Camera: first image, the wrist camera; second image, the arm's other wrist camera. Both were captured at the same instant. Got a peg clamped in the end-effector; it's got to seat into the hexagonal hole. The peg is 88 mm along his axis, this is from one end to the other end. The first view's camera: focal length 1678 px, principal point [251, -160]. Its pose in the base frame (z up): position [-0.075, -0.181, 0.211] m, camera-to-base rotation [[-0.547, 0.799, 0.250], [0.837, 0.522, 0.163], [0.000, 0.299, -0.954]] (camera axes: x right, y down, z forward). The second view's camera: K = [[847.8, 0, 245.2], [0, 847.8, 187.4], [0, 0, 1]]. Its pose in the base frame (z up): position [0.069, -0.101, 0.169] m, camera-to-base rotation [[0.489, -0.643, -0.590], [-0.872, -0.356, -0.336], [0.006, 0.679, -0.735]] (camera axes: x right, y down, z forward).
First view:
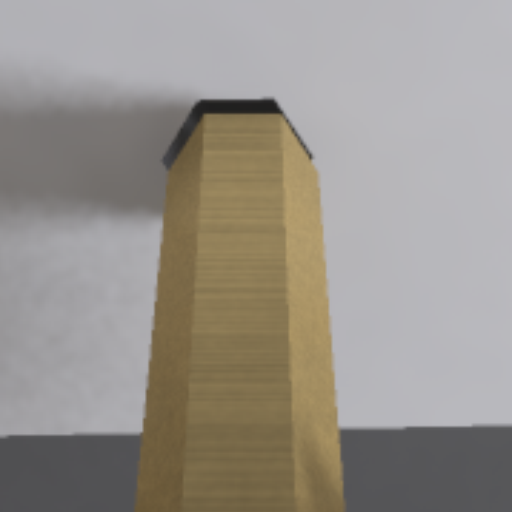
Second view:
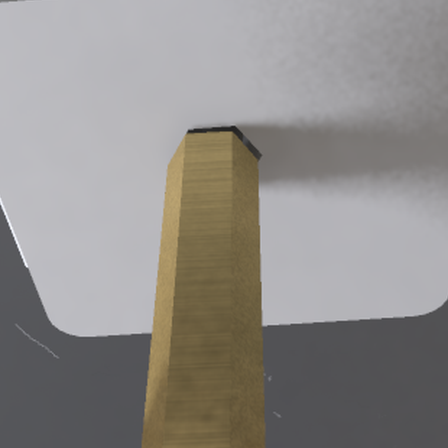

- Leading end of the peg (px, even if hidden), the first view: [243, 169]
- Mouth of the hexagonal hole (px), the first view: [237, 159]
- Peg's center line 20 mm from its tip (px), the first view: [241, 285]
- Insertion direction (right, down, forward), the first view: [0.00, -0.30, 0.95]
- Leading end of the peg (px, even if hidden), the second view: [212, 160]
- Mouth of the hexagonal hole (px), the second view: [216, 158]
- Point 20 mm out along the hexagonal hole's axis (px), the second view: [213, 250]
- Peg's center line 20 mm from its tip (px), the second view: [209, 253]
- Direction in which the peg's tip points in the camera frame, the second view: [-0.01, -0.68, 0.73]
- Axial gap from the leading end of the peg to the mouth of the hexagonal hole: 1.1 mm
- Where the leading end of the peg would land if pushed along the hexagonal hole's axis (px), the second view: [212, 156]
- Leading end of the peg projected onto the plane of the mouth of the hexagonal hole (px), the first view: [243, 164]
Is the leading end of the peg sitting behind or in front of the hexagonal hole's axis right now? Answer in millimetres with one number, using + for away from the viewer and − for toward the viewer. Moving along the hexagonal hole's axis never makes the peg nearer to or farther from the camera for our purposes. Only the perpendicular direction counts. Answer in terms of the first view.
0.5
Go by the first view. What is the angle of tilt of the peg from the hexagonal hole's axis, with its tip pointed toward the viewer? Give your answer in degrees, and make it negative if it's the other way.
0
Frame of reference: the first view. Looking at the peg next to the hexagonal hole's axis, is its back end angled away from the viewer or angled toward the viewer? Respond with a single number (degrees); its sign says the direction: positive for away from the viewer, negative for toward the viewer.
0
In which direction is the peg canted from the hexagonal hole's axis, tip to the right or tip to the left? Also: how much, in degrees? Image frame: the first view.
0 degrees
